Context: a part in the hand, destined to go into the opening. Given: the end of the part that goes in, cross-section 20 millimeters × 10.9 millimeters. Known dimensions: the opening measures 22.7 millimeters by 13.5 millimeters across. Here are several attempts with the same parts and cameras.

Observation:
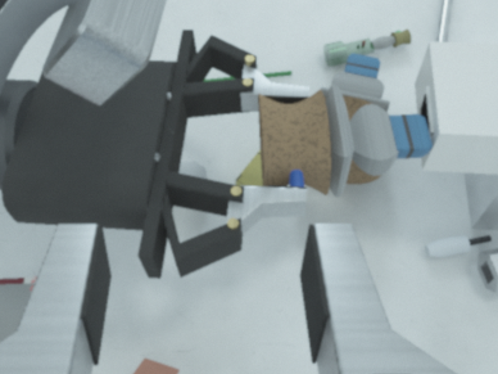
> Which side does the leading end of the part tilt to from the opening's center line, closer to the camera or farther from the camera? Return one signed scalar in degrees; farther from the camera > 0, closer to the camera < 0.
4

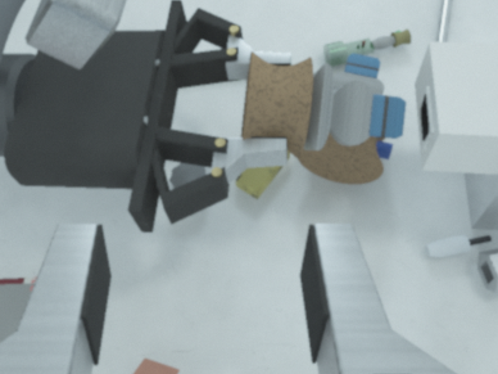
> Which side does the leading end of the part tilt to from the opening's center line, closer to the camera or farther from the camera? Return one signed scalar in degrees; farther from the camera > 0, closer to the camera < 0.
6

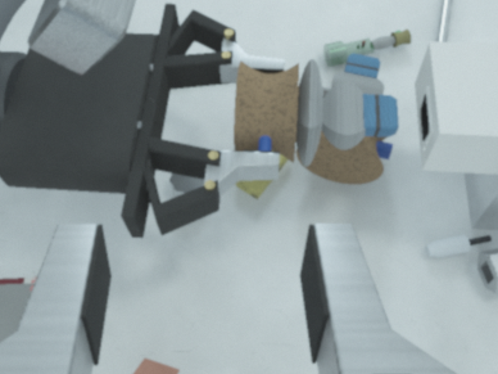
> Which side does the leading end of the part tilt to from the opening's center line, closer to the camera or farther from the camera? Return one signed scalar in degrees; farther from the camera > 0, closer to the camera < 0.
0

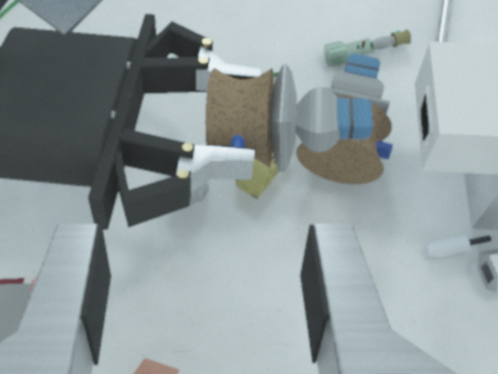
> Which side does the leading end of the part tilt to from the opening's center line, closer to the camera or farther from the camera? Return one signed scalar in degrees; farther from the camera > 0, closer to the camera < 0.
-2

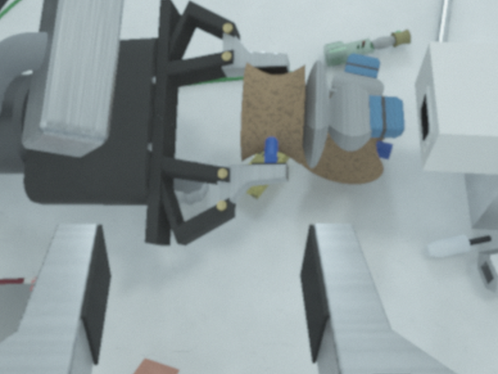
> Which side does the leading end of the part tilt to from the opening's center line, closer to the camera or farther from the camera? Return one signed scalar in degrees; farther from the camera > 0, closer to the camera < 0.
0

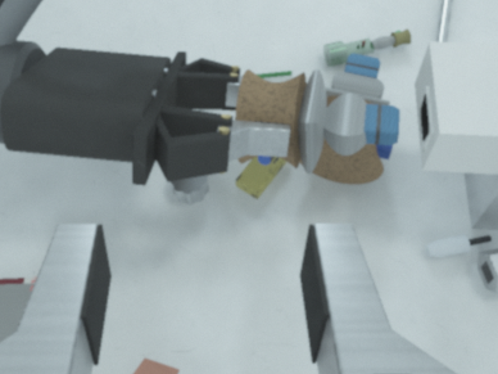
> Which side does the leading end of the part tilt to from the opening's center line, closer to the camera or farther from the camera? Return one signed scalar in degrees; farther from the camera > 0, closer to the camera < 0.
-8

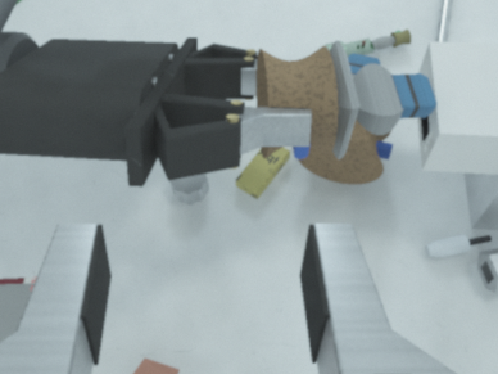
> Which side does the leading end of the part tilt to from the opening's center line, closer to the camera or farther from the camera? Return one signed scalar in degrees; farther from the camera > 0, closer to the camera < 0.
9

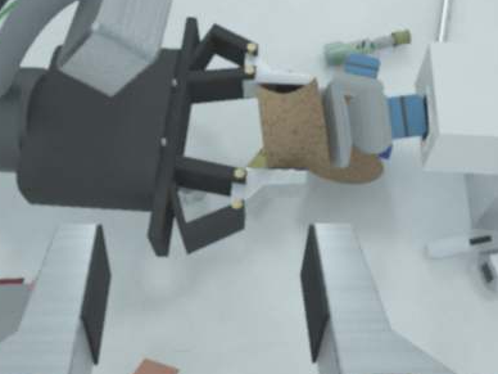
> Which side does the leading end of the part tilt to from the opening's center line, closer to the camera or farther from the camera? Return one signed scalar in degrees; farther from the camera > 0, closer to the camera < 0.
1
